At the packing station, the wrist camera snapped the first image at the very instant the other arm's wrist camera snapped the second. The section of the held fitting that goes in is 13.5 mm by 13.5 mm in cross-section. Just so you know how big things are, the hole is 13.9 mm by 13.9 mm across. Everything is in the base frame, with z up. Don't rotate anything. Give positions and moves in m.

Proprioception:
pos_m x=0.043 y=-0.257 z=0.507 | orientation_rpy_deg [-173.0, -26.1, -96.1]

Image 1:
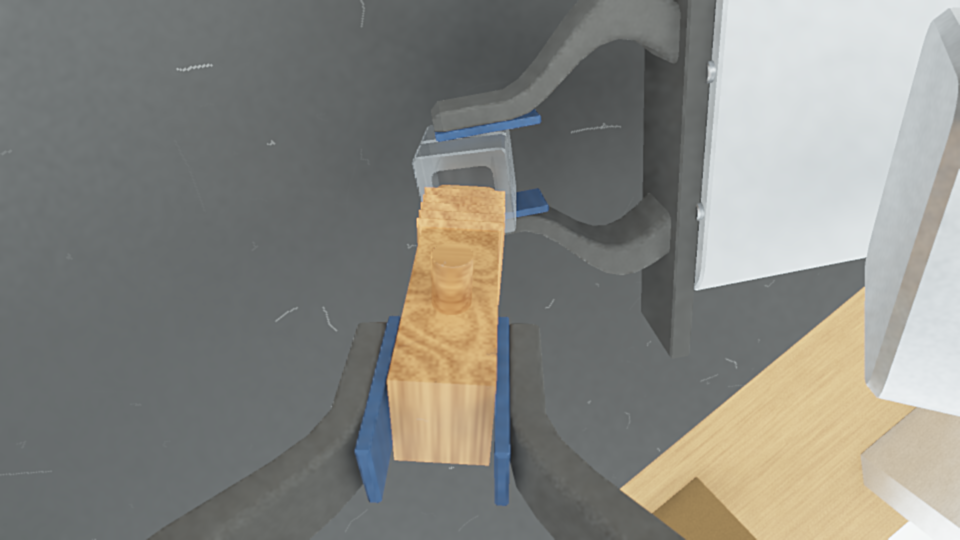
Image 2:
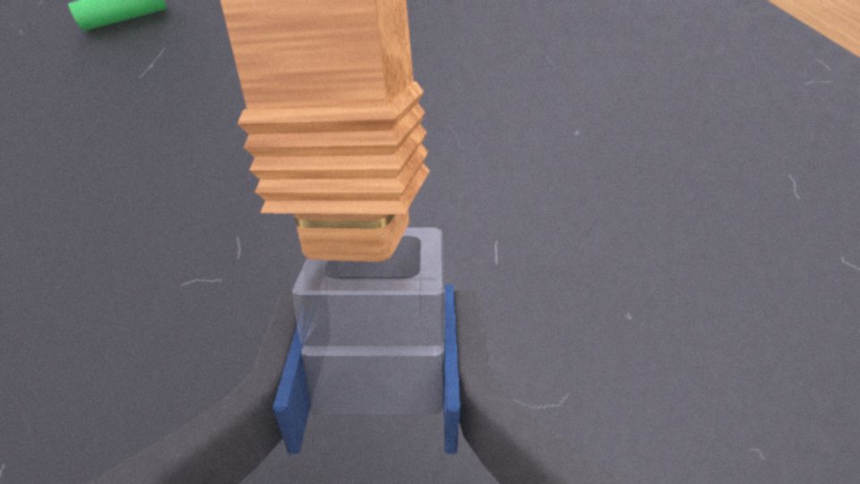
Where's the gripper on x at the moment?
0.043
